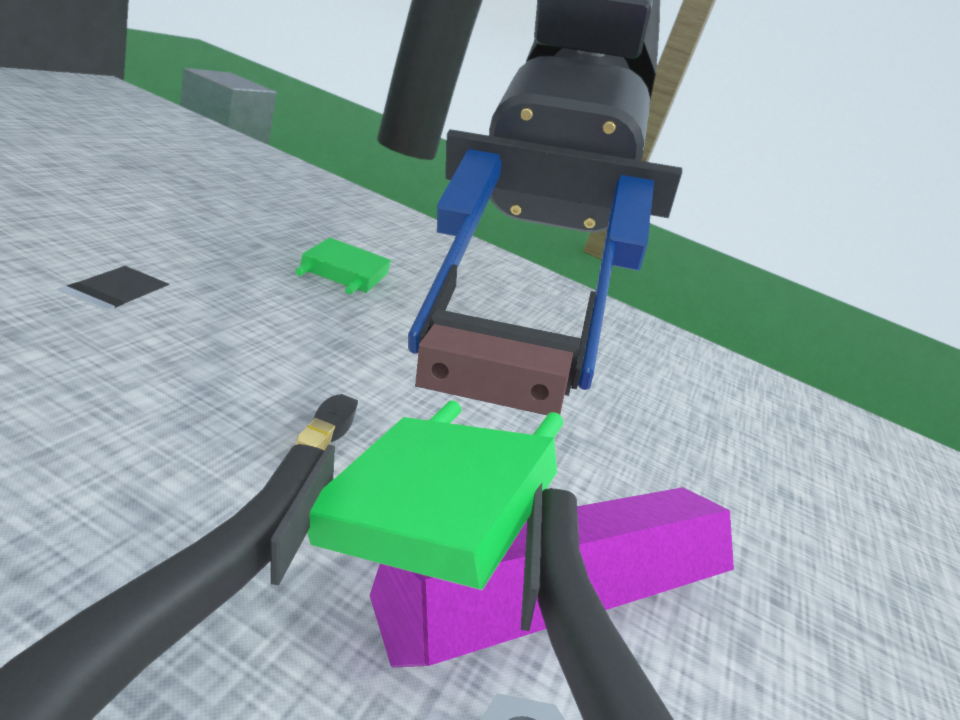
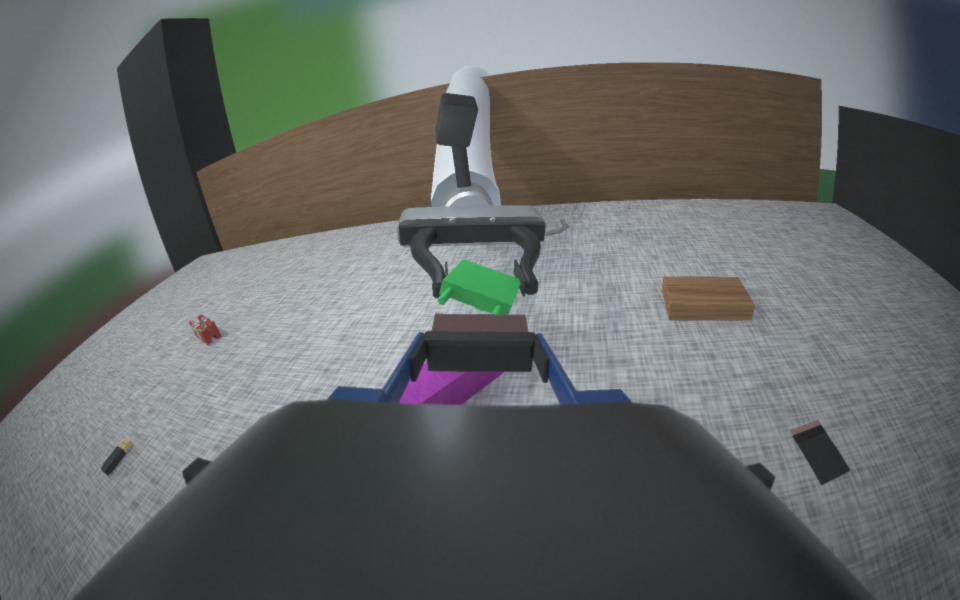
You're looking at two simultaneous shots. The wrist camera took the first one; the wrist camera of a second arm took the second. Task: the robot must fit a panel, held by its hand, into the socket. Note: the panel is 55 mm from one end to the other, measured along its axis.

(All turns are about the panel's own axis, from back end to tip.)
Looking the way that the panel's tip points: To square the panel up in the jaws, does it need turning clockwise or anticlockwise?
clockwise
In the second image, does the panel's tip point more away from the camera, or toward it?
toward
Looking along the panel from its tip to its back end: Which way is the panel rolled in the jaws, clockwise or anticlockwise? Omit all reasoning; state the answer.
clockwise
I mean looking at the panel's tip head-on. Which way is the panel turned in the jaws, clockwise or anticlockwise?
clockwise
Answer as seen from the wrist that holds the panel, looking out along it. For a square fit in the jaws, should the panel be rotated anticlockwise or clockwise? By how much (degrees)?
16° clockwise
